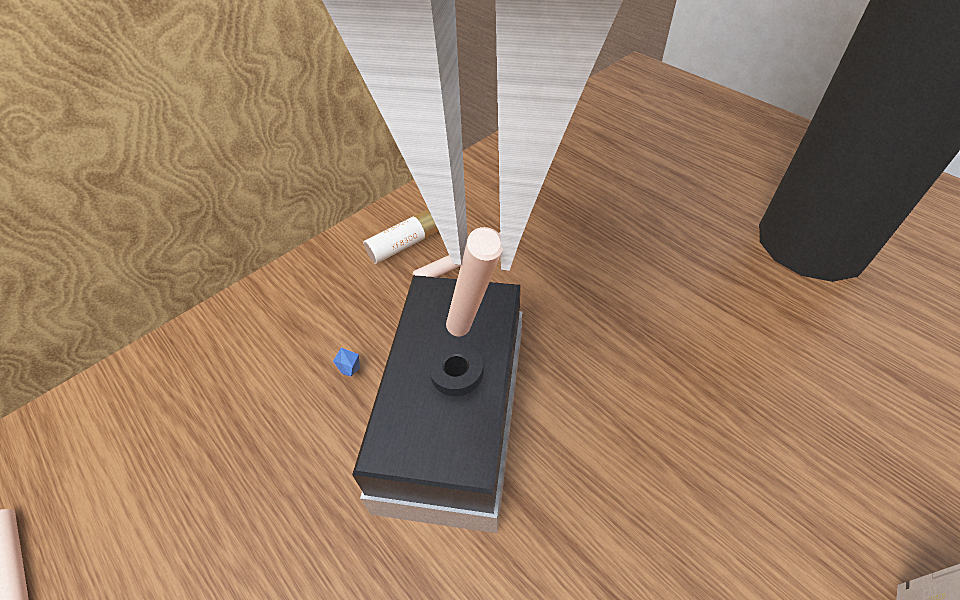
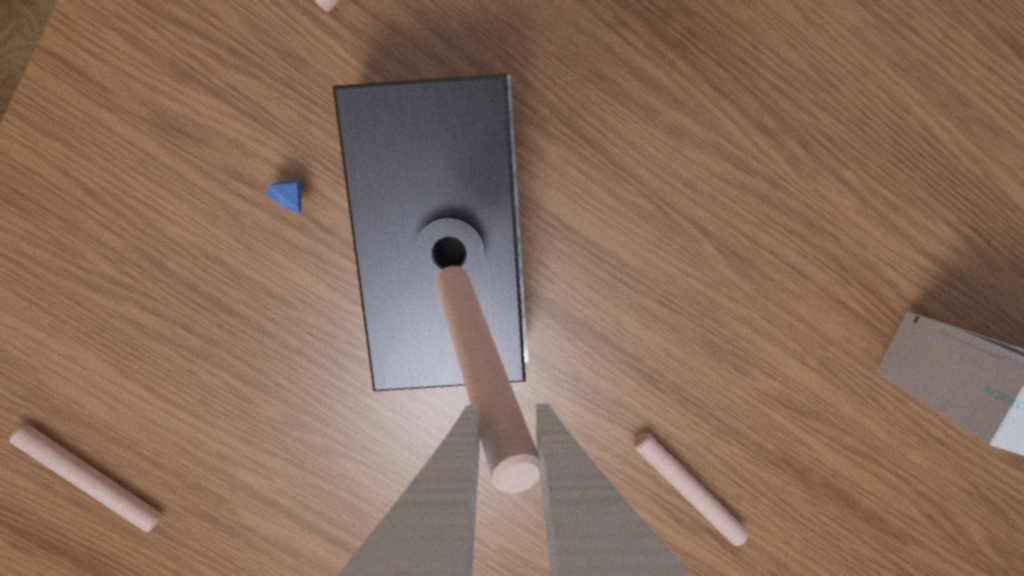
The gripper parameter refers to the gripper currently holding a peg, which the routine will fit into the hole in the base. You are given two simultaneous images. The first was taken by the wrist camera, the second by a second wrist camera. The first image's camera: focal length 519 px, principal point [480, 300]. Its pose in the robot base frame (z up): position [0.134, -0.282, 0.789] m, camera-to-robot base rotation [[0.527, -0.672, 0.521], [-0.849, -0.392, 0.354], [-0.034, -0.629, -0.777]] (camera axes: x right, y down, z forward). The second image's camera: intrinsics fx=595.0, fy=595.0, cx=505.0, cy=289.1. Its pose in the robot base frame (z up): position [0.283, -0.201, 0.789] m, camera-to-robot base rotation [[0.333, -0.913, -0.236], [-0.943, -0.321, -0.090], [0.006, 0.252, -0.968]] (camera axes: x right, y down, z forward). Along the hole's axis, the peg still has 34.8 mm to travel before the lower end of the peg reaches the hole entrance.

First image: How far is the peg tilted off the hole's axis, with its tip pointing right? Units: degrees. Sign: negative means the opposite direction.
-7
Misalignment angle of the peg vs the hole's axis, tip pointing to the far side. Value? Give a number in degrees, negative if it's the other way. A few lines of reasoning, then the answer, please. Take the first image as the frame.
Tip at [458, 325]
50 mm back along its center line: [472, 281]
If it were straight, that would be at [448, 240]
The difference has a component of 36.1 px to the near side
At about 2.13 px/mm, that's 36.1 / 2.13 = 16.9 mm
Its back end leans asin(16.9 / 50) = 20° that way, so its tip points to the far side
Answer: 20
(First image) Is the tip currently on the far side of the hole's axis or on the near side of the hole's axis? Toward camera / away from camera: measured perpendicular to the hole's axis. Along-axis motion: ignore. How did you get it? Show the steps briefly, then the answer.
The first image: tip at [458, 325], hole at [455, 365]
The second image: tip at [452, 279], hole at [449, 254]
Let g be the gap along the axis, d the offset away from the first image's camera, and s the offset to the right in the first image
s ≈ 3.2 mm
In the first image it looks 16.5 mm out along the axis: 0.53 g + 0.85 d - 0.01 s = 16.5
In the second image it looks 6.8 mm out along the axis: 0.21 g - 0.7 d - 0.68 s = 6.8
Solving: g = 34.9 mm, d = -2.3 mm
Answer: near side
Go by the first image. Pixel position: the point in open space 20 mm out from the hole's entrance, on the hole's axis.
[452, 341]
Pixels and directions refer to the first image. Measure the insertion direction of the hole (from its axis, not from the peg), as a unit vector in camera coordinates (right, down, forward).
[0.03, 0.63, 0.78]
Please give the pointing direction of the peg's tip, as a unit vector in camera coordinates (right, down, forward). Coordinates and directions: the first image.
[-0.14, 0.34, 0.93]
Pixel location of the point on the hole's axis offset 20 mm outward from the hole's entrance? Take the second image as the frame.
[443, 265]
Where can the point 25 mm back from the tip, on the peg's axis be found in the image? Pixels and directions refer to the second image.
[467, 324]
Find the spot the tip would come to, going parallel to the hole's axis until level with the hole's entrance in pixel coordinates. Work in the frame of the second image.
[459, 257]
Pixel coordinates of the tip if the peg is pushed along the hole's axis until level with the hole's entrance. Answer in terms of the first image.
[463, 368]
